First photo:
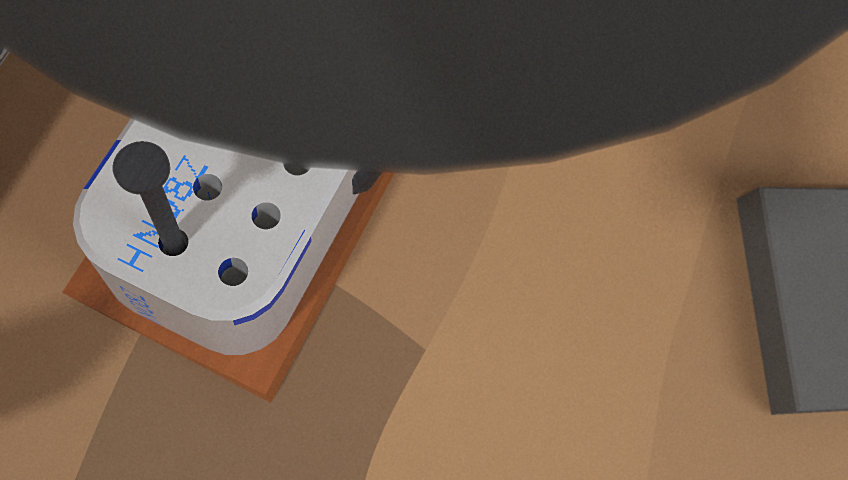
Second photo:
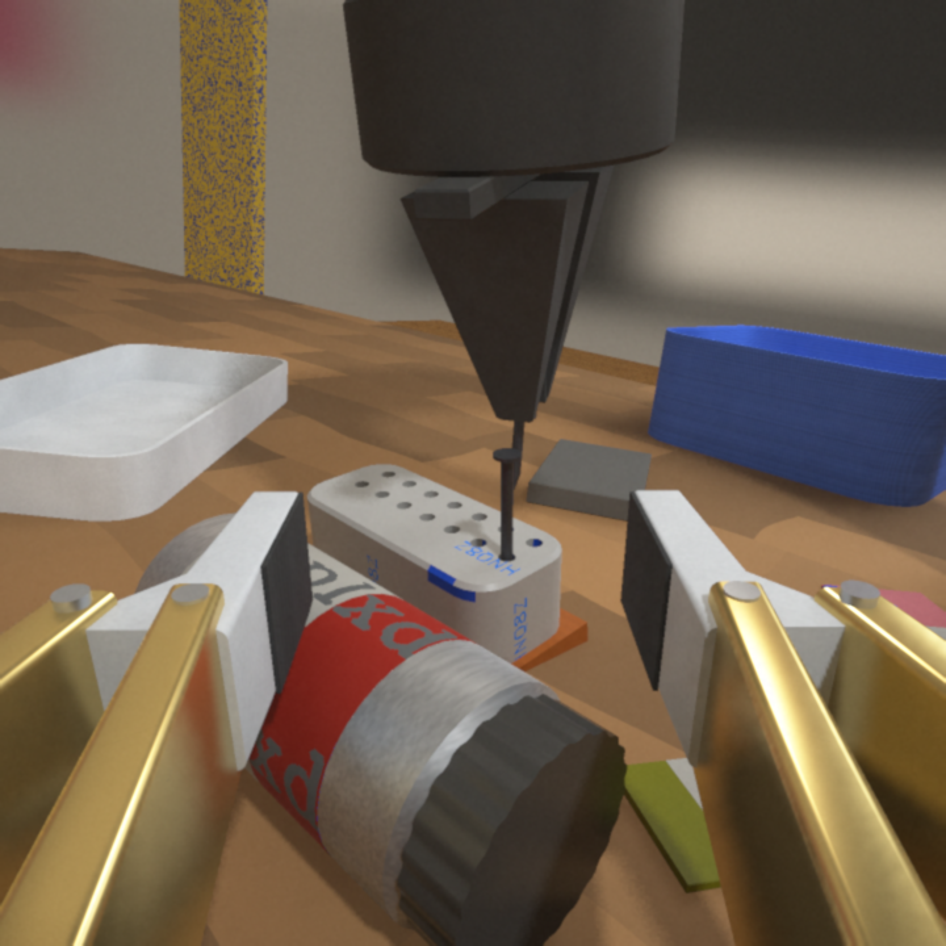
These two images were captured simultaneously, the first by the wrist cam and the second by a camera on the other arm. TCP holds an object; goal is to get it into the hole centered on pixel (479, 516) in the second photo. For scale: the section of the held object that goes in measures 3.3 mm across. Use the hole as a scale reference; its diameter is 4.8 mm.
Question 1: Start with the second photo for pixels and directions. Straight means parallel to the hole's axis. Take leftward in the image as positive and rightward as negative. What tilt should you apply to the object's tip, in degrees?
-4.5°

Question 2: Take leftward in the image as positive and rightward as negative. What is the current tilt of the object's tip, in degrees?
4.5°

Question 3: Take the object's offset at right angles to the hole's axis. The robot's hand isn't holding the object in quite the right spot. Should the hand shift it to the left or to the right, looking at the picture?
It should shift it to the left.

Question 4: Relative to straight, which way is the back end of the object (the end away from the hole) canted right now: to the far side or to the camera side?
Far side

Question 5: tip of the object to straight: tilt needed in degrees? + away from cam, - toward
+12.0°

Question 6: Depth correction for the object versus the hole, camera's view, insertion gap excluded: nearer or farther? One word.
nearer

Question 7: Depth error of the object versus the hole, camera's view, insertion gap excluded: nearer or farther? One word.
farther

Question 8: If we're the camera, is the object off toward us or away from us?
away from us
